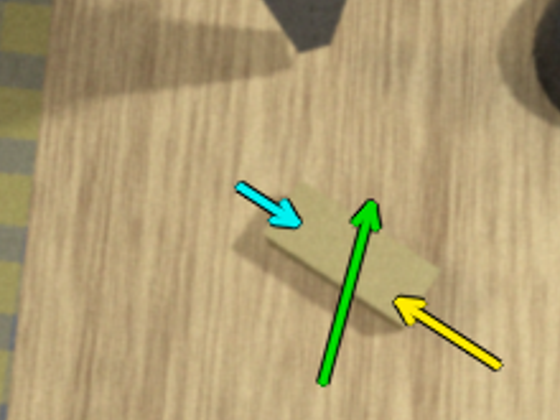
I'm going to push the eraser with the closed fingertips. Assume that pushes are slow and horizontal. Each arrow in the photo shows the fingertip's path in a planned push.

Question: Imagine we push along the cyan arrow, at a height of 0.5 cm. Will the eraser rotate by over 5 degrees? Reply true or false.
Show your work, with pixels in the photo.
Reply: The push goes from (240, 186) to (295, 222).
In the photo, it goes mostly right.
The center of mass is at (351, 257).
The push's line passes through the center of mass.
Pushing right, through the center of mass, slides it with almost no turn.
Answer: false
